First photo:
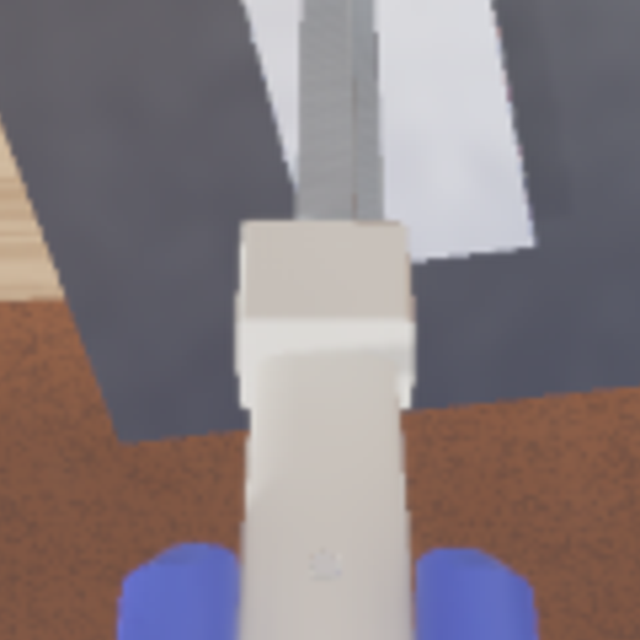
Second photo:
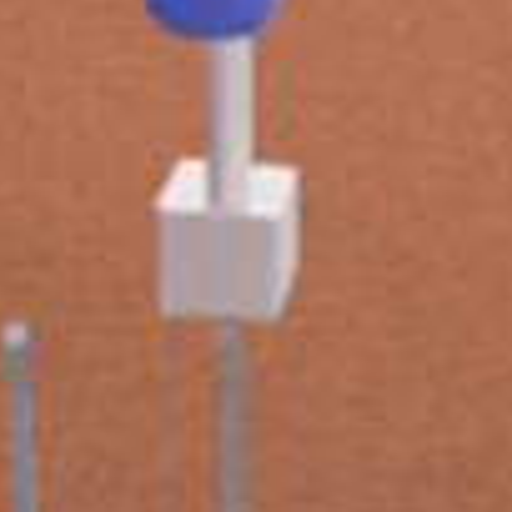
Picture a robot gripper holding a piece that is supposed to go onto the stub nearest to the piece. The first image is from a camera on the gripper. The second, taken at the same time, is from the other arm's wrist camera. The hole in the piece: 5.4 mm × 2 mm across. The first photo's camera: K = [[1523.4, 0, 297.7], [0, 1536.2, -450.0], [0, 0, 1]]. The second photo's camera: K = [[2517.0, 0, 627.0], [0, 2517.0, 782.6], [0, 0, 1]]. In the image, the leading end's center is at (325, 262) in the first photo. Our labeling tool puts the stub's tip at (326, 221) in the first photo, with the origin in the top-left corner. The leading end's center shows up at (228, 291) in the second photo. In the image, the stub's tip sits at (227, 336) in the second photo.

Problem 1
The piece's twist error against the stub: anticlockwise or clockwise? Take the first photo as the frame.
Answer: The twist error is clockwise.

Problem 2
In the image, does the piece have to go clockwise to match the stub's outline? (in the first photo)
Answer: No.

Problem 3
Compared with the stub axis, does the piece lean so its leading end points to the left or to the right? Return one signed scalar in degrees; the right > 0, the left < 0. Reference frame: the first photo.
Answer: -0.1

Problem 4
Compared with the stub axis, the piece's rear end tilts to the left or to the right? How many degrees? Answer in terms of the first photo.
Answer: Right, 0.1 degrees
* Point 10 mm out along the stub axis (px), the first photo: (326, 326)
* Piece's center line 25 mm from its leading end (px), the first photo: (325, 575)
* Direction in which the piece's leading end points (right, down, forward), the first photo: [0.01, -0.44, 0.90]
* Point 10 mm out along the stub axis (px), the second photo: (227, 227)
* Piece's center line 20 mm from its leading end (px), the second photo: (228, 64)
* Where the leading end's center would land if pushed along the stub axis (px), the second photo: (228, 335)
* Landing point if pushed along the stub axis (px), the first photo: (325, 221)
